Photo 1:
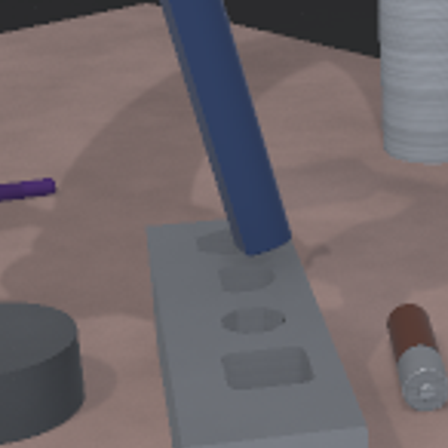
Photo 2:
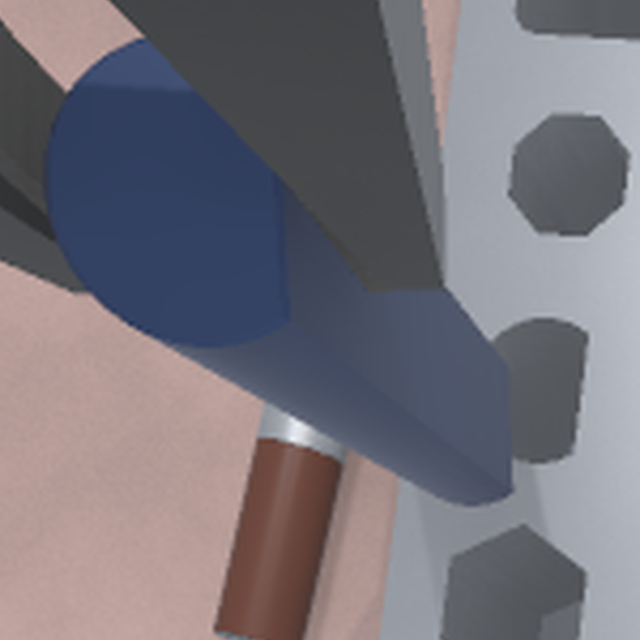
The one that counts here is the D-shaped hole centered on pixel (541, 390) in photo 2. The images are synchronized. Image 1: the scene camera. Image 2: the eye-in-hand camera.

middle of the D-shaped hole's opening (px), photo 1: (240, 278)
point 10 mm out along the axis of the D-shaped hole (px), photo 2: (517, 364)
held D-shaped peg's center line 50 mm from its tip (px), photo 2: (388, 360)
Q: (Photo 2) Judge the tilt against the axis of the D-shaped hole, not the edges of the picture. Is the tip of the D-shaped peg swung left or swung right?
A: It's swung left.
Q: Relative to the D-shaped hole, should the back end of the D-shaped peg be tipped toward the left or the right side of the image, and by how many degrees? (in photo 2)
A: Toward the left side, 11 degrees
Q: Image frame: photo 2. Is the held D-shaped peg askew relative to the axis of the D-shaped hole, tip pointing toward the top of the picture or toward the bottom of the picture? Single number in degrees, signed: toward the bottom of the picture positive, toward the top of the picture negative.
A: -10
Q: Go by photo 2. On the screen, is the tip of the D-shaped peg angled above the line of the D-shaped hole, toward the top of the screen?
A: Yes
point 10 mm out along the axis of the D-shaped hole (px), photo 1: (238, 246)
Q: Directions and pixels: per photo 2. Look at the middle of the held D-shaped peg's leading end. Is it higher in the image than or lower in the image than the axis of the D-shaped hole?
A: lower
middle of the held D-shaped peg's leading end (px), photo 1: (259, 246)
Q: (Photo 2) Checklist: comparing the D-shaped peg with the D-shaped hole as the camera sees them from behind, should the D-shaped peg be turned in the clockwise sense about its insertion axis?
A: Yes
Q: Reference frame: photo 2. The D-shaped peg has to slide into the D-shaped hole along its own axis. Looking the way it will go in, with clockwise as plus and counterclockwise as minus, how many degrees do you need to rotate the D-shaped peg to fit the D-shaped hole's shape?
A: +8°
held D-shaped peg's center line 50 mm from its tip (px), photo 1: (210, 83)
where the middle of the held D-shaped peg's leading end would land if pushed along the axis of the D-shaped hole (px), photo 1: (261, 265)
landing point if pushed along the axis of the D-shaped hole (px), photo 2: (485, 445)
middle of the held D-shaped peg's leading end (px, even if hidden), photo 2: (469, 430)
